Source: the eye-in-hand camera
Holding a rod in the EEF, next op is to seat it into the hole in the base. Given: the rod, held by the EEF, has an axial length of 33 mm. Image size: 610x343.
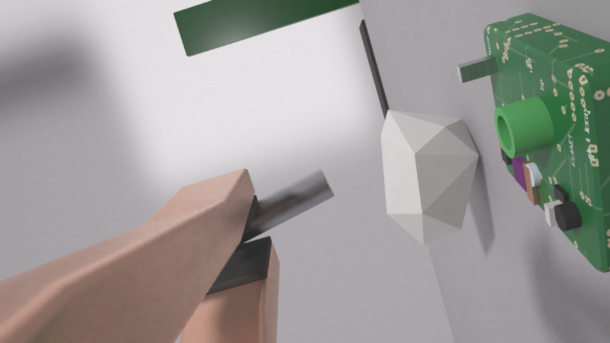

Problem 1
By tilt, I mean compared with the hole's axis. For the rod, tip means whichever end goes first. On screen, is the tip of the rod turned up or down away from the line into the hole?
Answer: up
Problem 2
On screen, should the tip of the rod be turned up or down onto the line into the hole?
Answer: down
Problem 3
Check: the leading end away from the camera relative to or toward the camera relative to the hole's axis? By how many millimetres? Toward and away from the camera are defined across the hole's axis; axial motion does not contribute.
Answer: 4.0 mm away
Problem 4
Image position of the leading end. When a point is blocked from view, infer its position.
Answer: [327, 182]
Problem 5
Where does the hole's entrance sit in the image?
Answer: [504, 132]
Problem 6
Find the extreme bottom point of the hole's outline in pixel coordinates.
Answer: [509, 150]
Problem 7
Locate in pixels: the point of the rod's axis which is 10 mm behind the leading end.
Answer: [287, 202]
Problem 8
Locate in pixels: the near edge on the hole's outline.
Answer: [509, 131]
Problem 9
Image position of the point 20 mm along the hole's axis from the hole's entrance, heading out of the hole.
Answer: [411, 159]
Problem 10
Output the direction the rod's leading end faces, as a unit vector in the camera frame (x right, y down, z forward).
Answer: [0.89, -0.46, -0.06]
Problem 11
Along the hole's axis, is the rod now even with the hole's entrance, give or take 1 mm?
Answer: No
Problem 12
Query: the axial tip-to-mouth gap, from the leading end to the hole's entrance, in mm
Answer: 38.7
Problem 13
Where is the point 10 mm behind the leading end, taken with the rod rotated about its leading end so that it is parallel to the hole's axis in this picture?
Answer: [284, 194]
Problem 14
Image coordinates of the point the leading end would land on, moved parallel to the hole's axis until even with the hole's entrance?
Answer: [499, 133]
